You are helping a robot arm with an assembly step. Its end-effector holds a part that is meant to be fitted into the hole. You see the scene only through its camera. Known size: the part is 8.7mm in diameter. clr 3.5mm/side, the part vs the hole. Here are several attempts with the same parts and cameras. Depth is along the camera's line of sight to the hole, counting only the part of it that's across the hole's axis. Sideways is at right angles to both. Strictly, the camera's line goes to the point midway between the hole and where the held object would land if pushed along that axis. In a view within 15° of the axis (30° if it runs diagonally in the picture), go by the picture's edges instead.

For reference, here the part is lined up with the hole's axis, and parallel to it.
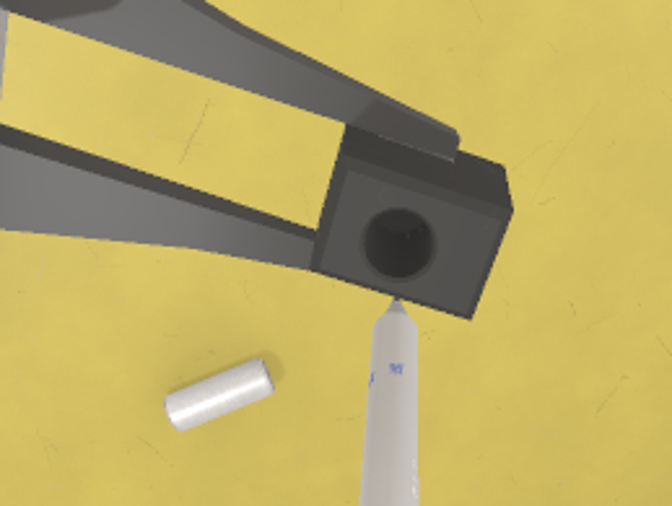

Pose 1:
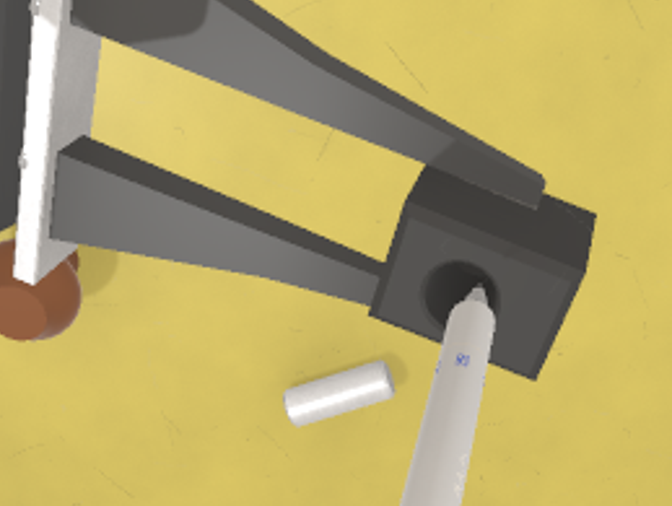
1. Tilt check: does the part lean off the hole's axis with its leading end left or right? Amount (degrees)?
3.0° left
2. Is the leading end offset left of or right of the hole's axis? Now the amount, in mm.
2.9 mm right
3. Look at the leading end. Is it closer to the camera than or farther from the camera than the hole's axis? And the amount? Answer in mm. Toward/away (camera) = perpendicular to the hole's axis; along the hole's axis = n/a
8.7 mm closer
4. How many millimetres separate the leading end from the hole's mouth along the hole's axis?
8.5 mm

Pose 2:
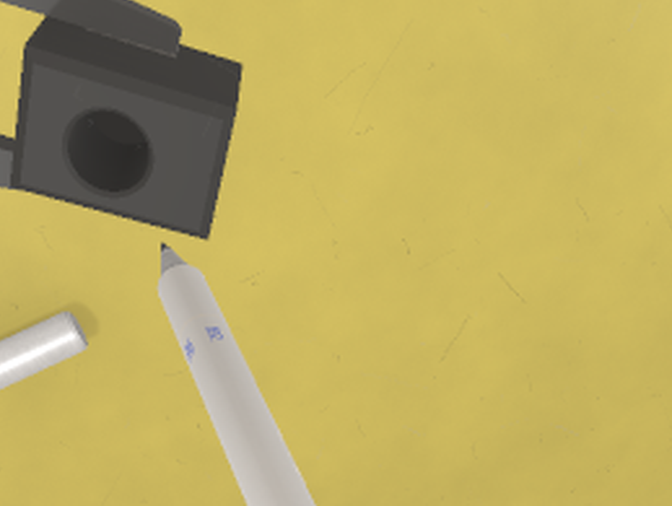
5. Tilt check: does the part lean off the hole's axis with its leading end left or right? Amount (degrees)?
17.3° left
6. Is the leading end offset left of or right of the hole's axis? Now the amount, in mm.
14.2 mm right
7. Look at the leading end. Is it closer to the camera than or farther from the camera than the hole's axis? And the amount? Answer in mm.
5.3 mm farther
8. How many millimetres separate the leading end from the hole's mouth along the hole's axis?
19.1 mm

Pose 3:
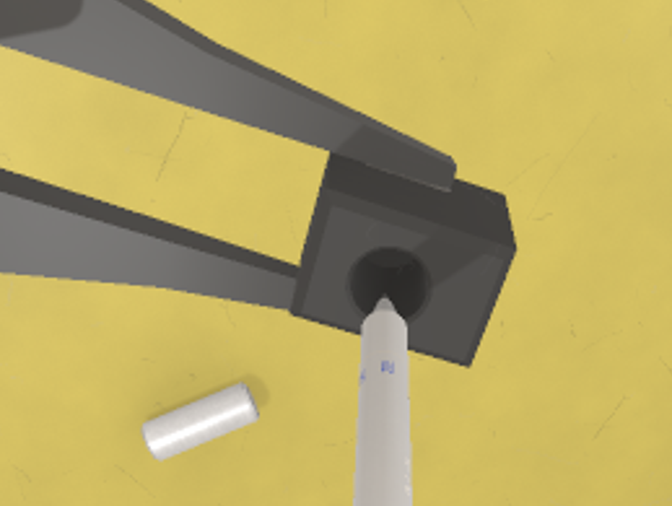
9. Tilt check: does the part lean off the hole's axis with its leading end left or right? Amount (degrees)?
0.6° left
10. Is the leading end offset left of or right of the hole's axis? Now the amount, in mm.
0.8 mm left
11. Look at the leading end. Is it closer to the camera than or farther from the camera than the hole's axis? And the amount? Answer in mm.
1.7 mm farther
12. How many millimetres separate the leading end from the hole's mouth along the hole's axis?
0.2 mm

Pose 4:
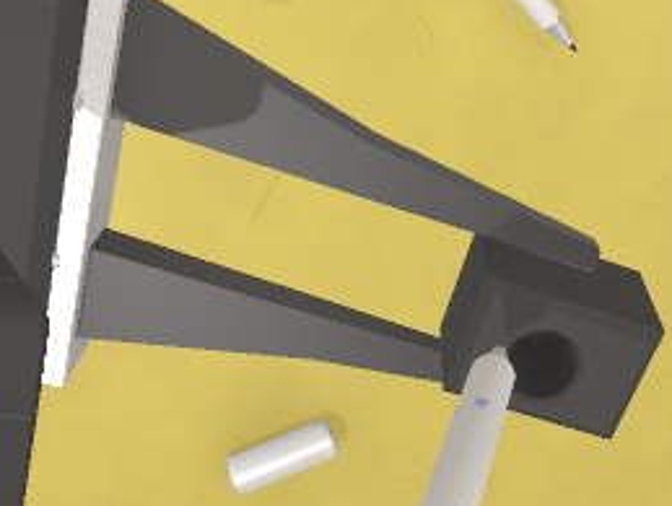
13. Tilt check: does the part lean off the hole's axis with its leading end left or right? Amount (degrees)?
9.2° right
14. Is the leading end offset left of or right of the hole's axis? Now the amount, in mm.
7.2 mm left
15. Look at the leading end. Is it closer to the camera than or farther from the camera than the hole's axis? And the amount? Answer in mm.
8.3 mm closer
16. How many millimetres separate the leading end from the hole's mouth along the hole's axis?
2.9 mm
